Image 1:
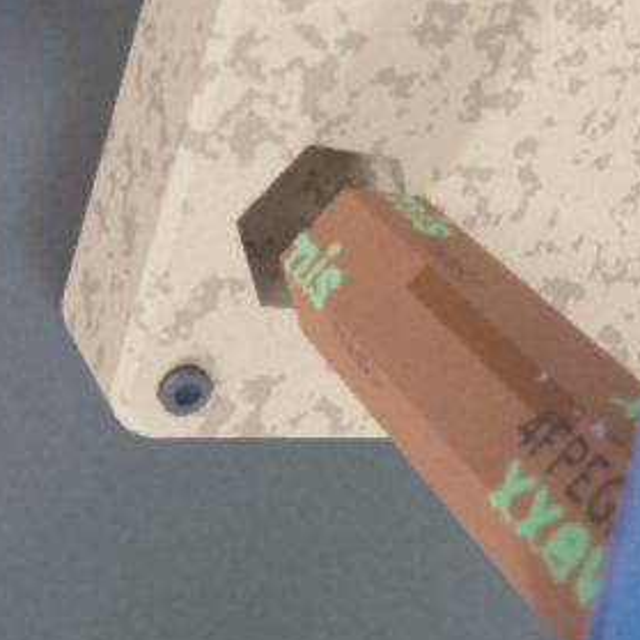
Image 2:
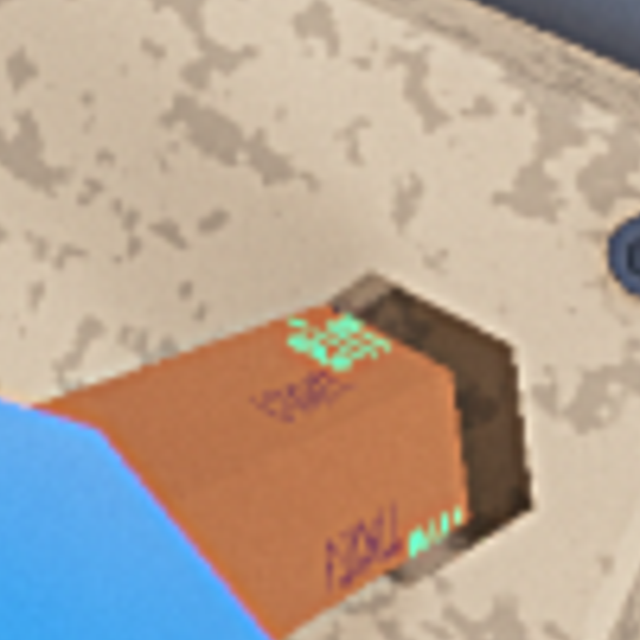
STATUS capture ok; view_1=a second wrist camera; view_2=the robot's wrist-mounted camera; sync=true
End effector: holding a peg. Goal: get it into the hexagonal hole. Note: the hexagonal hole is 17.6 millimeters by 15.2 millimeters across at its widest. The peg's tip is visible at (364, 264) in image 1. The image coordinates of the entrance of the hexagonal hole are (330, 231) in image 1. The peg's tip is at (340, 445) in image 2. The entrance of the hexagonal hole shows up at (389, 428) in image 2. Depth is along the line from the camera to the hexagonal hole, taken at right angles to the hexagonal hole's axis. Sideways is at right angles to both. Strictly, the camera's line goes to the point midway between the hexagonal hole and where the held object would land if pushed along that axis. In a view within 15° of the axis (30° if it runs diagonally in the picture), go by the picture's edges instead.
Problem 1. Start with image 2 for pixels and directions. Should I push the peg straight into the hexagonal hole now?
Yes. It's lined up and straight, so slide it straight in.
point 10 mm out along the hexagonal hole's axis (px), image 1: (376, 278)
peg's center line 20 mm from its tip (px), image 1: (471, 372)
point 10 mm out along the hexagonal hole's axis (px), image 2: (321, 462)
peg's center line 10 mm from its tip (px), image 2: (265, 482)
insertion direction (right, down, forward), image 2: [0.54, 0.00, 0.84]
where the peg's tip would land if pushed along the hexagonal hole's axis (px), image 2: (385, 423)
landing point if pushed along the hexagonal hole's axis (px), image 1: (333, 233)

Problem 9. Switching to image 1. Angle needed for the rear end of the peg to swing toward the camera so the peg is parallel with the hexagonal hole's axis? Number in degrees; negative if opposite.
0
